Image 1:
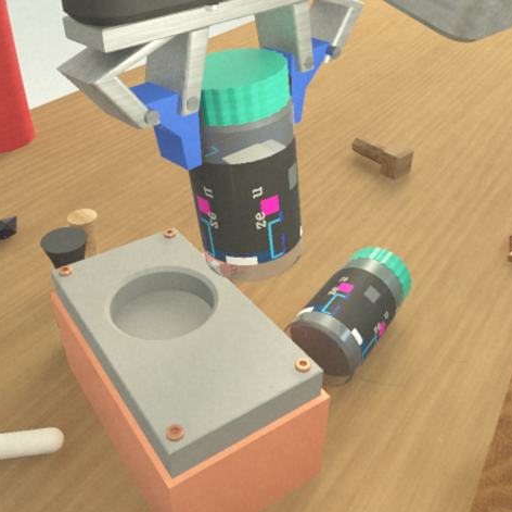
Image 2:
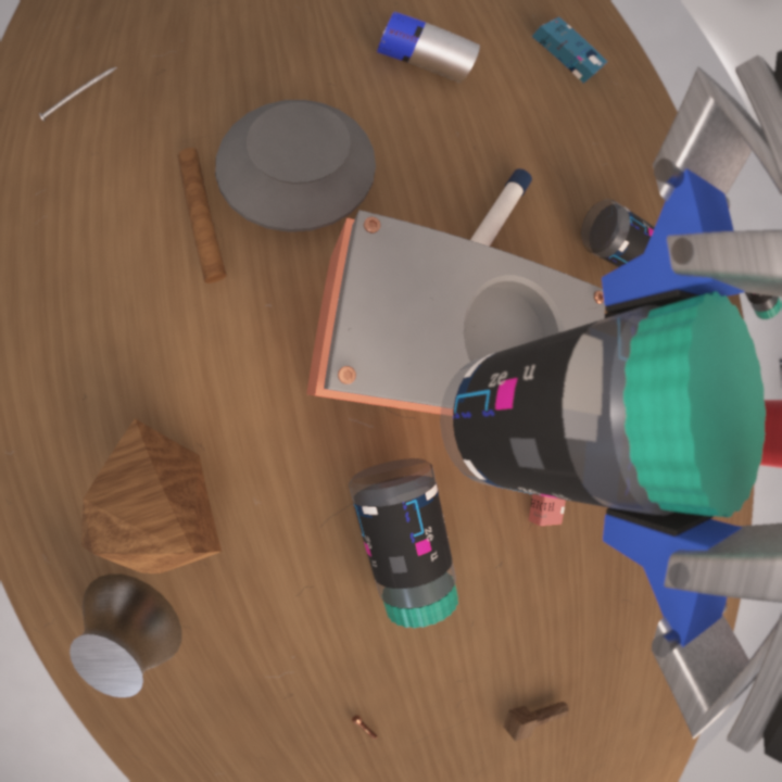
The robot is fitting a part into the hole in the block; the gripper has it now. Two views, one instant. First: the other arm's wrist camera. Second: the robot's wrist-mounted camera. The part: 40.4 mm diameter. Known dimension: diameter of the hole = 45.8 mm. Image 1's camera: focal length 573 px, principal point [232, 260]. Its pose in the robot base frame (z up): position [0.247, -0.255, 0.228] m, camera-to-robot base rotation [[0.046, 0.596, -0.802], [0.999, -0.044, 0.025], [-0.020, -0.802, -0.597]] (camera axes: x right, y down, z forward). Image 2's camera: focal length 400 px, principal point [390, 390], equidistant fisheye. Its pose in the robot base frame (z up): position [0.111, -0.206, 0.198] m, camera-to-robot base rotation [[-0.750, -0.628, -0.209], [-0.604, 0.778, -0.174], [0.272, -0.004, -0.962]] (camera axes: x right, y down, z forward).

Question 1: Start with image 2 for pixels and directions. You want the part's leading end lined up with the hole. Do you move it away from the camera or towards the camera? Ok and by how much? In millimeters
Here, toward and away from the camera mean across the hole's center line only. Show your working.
Image 2: leading end at [494, 420], hole at [519, 335]
Image 1: leading end at [254, 253], hole at [161, 300]
Let g be the gap along the axis, d the offset away from image 2's camera, and s the offset downward in image 2
s ≈ 28.9 mm
In image 2 it looks -13.2 mm out along the axis: 0.57 g + 0.81 d - 0.13 s = -13.2
In image 1 it looks 40.0 mm across the axis (right is positive): -0.59 d + 0.8 s = 40.0
Solving: g = 24.1 mm, d = -28.6 mm
Answer: 28.6 mm away
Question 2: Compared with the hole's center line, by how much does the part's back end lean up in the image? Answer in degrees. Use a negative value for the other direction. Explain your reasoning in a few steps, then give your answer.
Leading end at [494, 420]
50 mm back along its center line: [620, 412]
If it were straight, that would be at [611, 434]
The difference has a component of 19.4 px up in the image
At about 4.68 px/mm, that's 19.4 / 4.68 = 4.1 mm
Its back end leans asin(4.1 / 50) = 5° that way, so its leading end points down in the image
Answer: 5
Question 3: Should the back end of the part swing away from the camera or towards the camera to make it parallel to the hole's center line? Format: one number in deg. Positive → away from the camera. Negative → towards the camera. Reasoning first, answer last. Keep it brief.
If it were straight, the part would be seen about 31° from end-on
It's seen about 34° from end-on
Its back end leans 34 - 31 = 3° away from the camera, so its leading end points towards the camera
Answer: -3
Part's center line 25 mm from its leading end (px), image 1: [247, 202]
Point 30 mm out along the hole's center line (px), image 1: [154, 243]
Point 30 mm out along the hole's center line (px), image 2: [567, 325]
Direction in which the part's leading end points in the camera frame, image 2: [-0.33, 0.09, 0.94]
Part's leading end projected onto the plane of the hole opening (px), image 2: [462, 416]
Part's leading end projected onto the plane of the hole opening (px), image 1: [253, 296]
